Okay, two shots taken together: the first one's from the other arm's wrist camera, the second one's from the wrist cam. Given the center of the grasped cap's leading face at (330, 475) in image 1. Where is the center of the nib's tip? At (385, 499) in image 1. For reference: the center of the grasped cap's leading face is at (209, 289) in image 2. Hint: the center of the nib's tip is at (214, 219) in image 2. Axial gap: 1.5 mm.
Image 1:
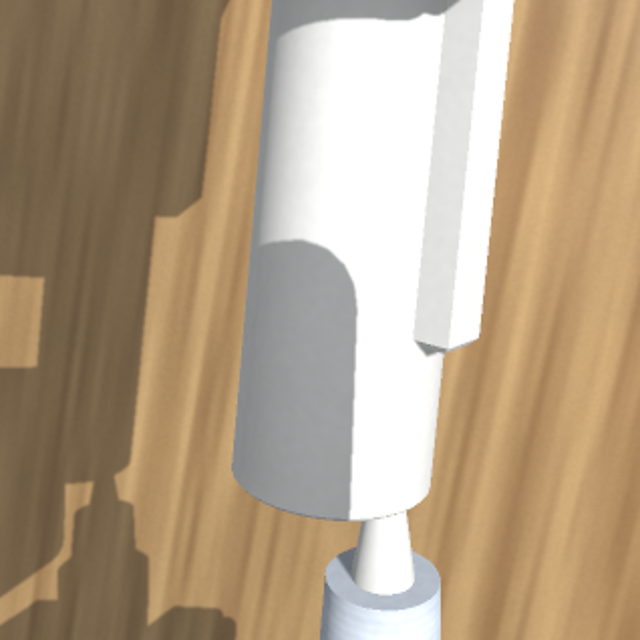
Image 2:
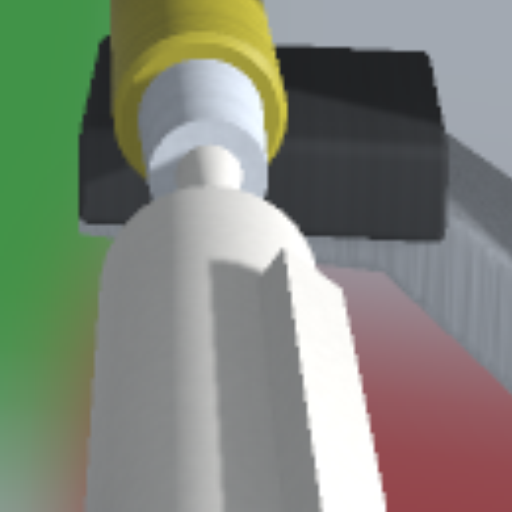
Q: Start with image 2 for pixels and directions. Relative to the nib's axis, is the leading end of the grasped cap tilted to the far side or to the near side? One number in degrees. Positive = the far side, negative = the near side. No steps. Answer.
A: 4
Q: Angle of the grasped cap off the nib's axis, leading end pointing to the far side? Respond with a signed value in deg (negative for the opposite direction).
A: 4
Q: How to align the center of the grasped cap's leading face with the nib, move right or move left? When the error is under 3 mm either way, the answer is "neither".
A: neither
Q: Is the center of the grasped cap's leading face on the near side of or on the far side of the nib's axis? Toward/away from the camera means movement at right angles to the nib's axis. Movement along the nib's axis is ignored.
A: Far side
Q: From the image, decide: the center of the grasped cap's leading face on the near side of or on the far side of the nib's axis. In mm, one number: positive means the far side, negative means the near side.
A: 3.8
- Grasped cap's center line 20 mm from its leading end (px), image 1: (356, 194)
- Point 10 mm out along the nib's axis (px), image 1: (391, 362)
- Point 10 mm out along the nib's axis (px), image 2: (225, 307)
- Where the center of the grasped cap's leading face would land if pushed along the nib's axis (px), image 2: (207, 276)
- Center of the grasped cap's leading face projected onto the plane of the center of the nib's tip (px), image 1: (329, 496)
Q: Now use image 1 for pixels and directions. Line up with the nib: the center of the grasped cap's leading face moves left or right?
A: Right
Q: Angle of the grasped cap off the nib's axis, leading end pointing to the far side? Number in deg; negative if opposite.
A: -2
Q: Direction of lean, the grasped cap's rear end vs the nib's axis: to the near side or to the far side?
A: Far side
